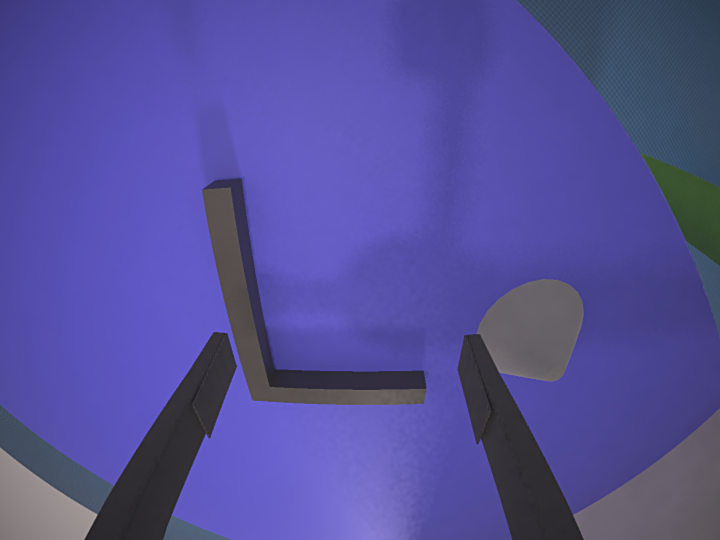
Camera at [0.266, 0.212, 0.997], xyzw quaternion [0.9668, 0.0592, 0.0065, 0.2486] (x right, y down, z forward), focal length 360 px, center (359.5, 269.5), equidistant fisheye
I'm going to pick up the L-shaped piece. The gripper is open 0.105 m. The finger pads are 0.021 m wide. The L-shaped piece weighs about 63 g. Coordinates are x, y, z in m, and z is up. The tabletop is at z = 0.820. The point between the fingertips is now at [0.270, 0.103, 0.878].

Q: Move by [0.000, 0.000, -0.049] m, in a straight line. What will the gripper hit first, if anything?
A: The L-shaped piece

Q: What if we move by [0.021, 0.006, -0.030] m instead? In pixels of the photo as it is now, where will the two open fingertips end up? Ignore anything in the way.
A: [287, 309] and [488, 308]

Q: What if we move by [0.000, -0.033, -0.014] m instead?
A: [245, 378] and [438, 381]

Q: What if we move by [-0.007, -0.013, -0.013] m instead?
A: [230, 351] and [435, 354]

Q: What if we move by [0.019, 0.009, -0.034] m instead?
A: [284, 299] and [484, 298]
